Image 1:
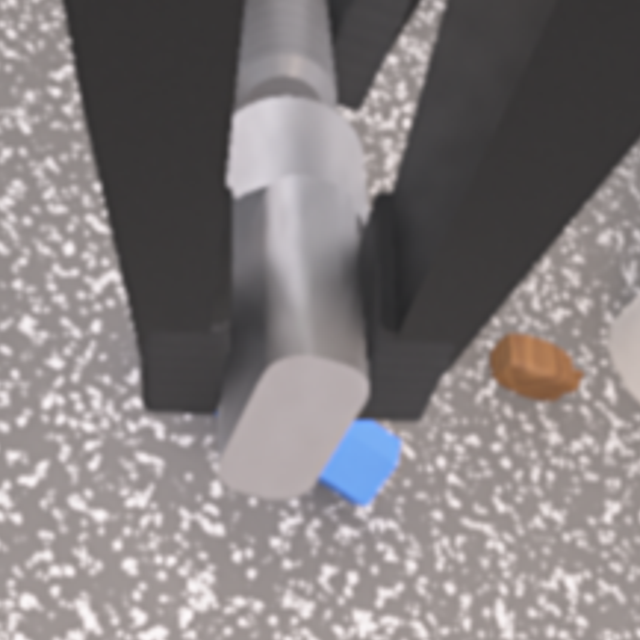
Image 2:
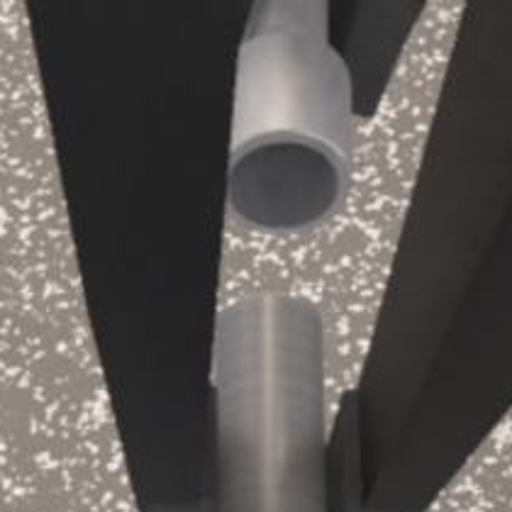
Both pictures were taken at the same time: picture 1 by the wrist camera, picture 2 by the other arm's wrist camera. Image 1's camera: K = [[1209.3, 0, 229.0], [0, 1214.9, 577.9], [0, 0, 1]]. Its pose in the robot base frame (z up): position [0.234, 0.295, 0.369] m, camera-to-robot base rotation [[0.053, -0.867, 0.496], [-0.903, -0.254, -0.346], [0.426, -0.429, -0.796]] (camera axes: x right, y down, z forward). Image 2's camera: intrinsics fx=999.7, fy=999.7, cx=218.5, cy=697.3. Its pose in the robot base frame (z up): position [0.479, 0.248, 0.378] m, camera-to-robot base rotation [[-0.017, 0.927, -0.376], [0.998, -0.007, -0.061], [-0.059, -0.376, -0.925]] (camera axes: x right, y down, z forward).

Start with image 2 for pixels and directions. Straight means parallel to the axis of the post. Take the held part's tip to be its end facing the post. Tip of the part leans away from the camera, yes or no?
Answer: No

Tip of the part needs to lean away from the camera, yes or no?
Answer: Yes

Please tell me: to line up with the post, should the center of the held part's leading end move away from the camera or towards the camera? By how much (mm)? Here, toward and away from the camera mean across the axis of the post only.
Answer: 3.7 mm away
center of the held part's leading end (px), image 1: (285, 166)
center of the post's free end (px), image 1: (281, 115)
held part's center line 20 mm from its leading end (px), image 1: (287, 270)
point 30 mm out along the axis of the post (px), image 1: (290, 251)
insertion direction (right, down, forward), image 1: [-0.01, -0.80, 0.61]
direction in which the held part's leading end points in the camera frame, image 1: [0.02, -0.81, 0.58]
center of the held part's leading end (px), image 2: (282, 187)
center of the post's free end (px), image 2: (268, 316)
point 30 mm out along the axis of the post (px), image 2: (267, 141)
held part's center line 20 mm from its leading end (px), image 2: (282, 77)
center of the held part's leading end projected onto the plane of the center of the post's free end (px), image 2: (283, 300)
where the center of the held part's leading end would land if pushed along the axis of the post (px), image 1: (280, 86)
